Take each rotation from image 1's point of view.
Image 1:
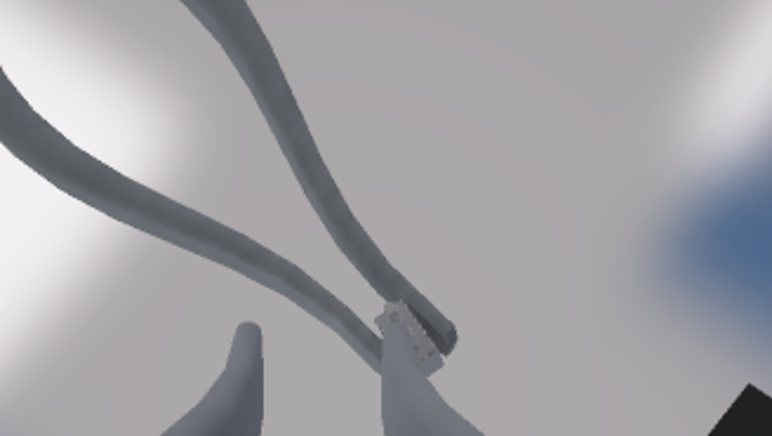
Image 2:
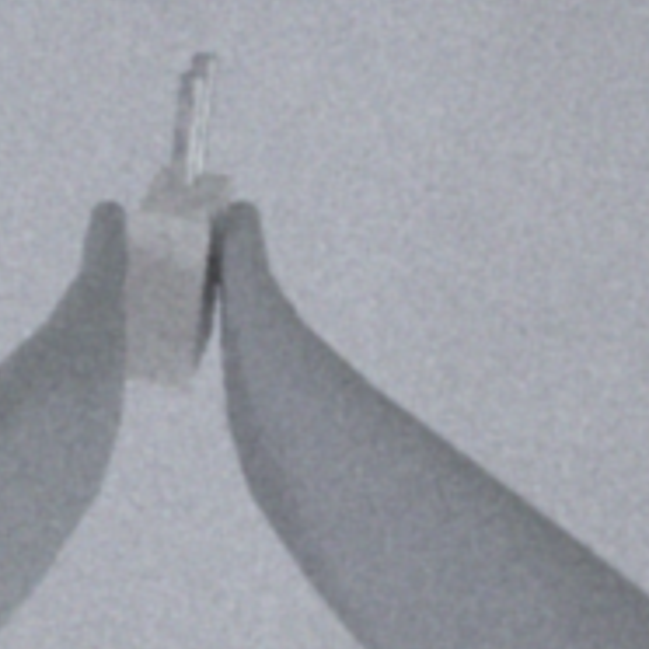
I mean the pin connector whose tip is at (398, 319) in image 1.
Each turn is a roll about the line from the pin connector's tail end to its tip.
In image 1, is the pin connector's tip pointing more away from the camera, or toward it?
Toward
